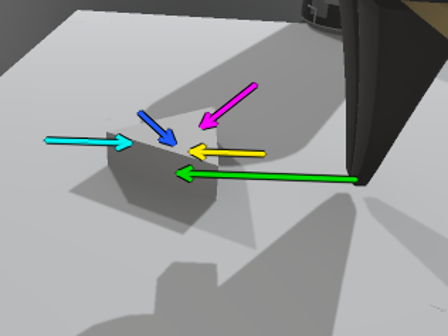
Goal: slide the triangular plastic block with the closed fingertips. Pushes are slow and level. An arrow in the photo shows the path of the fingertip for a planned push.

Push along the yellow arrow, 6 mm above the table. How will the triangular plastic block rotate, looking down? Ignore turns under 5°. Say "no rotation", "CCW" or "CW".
no rotation
